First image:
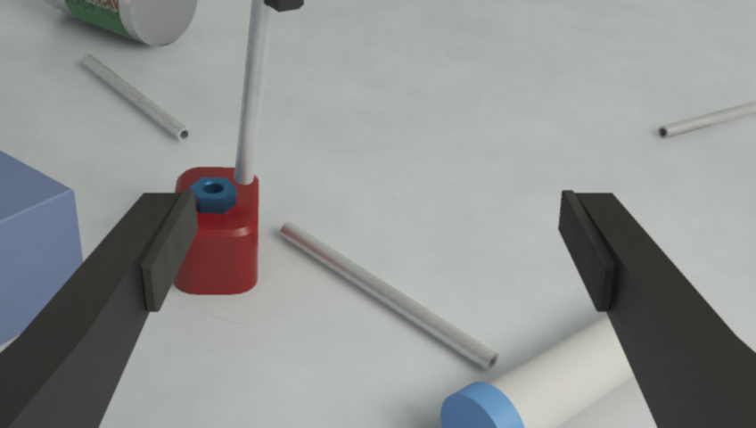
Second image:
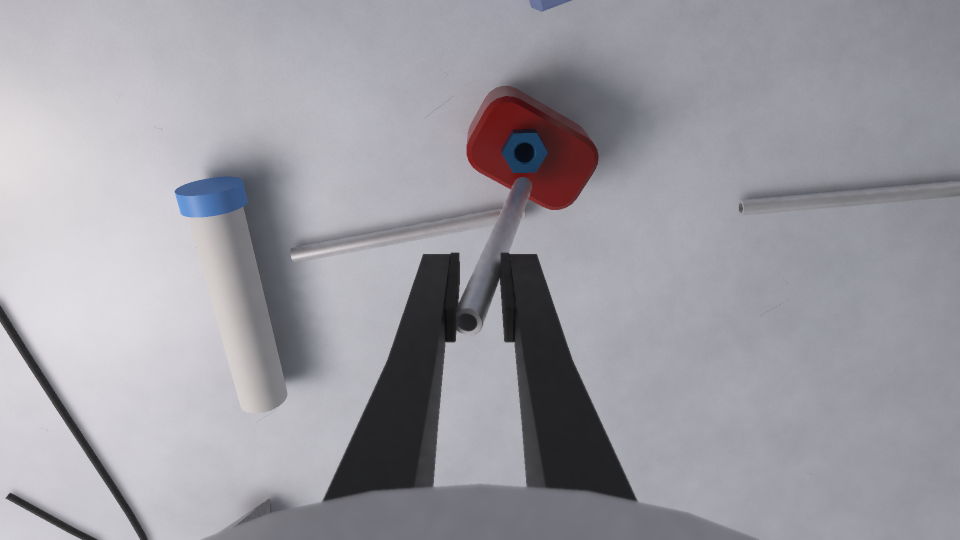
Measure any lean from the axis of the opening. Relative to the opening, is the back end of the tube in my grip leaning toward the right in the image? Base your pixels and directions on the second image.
No

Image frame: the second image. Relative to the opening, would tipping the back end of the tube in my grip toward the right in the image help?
Yes

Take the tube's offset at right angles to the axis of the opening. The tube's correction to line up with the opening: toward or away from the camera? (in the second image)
Toward

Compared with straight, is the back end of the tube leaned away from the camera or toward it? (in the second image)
Toward the camera

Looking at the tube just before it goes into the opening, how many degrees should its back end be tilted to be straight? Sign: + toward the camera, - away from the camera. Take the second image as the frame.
-3°

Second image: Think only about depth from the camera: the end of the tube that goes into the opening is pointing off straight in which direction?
Away from the camera

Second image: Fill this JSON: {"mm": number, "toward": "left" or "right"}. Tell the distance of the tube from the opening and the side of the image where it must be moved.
{"mm": 3.2, "toward": "right"}
